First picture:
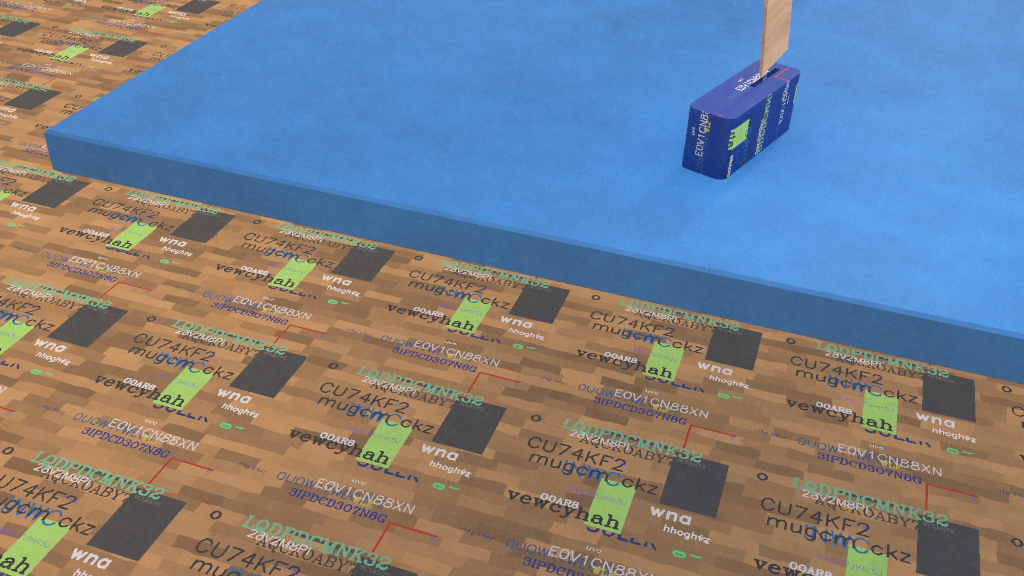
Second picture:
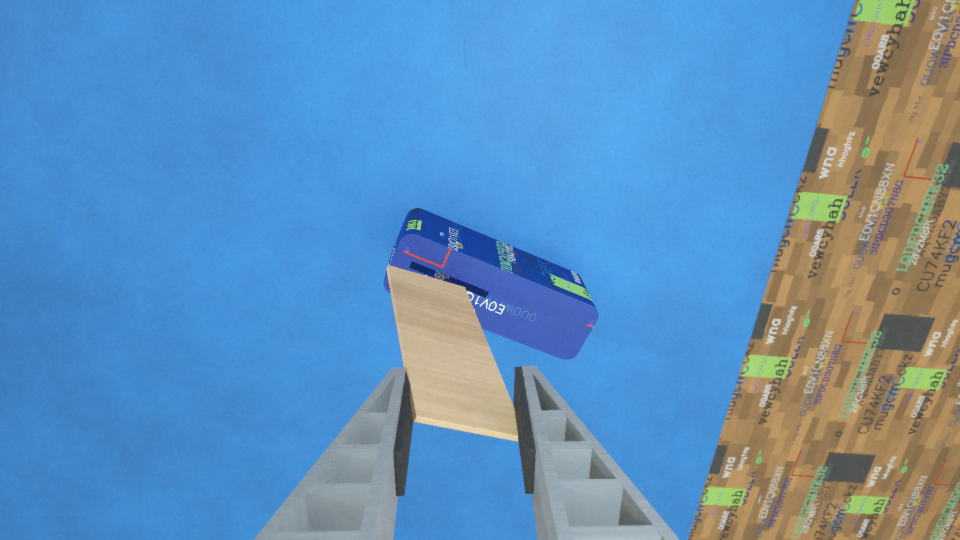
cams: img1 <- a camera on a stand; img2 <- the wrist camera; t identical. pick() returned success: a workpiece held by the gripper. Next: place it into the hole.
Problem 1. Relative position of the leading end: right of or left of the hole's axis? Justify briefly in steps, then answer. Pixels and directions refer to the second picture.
Leading end at (426, 278), hole at (449, 279)
Gap along the axis ≈ 7.0 mm
Pushed straight in, it lands at (427, 272)
Its miss has a component of 22.7 px left
Scale that way ≈ 2.23 px/mm
Offset = 22.7 / 2.23 = 10.2 mm
Final answer: left

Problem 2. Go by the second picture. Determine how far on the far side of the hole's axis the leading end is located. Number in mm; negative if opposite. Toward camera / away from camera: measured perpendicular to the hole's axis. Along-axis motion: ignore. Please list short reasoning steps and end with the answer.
The second picture: leading end at (426, 278), hole at (449, 279)
The first picture: leading end at (773, 62), hole at (765, 77)
Let g be the gap along the axis, d the offset away from the second picture's camera, and s the offset to the right in the second picture
s ≈ -10.2 mm
In the second picture it looks -0.5 mm out along the axis: 0.39 g + 0.92 d + 0.04 s = -0.5
In the first picture it looks 10.2 mm out along the axis: 0.93 g + 0.02 d - 0.38 s = 10.2
Solving: g = 6.9 mm, d = -3.0 mm
Final answer: -3.0

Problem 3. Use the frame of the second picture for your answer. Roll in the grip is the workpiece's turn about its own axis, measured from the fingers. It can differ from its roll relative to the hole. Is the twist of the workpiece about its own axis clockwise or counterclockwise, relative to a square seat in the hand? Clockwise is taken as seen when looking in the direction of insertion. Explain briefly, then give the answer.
Across its leading end, its midline runs from (387, 266) to (463, 288)
Square in the fingers, that would run from (384, 282) to (467, 274)
So it's rolled about 24° clockwise
Final answer: clockwise

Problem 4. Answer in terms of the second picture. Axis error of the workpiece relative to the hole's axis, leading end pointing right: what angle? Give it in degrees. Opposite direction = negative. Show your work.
Leading end at (426, 278)
50 mm back along its center line: (445, 341)
If it were straight, that would be at (420, 331)
The difference has a component of 26.1 px right
At about 2.77 px/mm, that's 26.1 / 2.77 = 9.4 mm
Its rear end leans asin(9.4 / 50) = 11° that way, so its leading end points left
Final answer: -11

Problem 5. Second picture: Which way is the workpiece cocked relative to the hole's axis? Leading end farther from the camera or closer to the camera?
closer
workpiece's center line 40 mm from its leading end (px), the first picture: (778, 5)
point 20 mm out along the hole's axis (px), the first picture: (770, 47)
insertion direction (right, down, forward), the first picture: [-0.03, 0.82, 0.57]
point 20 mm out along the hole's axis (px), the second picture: (448, 298)
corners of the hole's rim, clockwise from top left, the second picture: (411, 261), (489, 291), (485, 298), (409, 267)
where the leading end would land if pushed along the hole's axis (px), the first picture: (771, 72)
